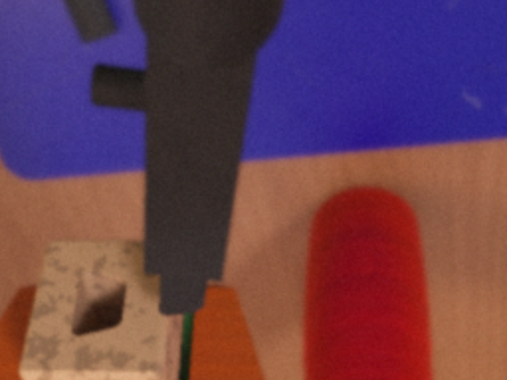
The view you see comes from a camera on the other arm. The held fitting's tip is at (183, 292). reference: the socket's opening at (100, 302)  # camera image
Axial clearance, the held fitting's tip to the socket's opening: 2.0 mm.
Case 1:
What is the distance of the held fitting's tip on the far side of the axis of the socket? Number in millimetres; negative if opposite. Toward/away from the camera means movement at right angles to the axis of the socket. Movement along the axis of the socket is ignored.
-2.3
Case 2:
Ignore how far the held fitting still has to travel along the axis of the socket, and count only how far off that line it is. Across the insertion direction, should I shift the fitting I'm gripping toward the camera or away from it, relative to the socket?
I should shift it away from the camera.
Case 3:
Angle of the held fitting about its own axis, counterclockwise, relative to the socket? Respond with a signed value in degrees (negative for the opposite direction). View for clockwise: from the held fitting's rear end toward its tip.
-2
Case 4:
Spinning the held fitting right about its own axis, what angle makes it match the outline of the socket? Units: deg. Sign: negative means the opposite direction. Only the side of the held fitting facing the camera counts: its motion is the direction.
2
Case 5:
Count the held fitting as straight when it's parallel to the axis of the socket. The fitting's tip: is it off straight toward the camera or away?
Away, by 2°.
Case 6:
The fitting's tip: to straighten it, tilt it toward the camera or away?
Toward, by 2°.
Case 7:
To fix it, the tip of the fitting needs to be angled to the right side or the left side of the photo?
It needs to be angled to the right side.
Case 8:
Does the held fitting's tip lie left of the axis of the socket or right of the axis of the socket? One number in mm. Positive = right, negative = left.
6.2
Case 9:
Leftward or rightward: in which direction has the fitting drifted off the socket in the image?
Rightward
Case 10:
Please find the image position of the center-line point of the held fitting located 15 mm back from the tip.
(197, 139)
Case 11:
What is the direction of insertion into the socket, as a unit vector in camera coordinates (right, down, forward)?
[0.02, 0.57, 0.82]
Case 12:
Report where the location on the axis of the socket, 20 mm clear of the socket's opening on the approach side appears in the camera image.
(32, 89)
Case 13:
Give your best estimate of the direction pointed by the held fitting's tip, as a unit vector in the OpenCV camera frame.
[-0.12, 0.56, 0.82]
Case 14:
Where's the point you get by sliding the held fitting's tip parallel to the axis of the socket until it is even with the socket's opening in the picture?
(186, 307)
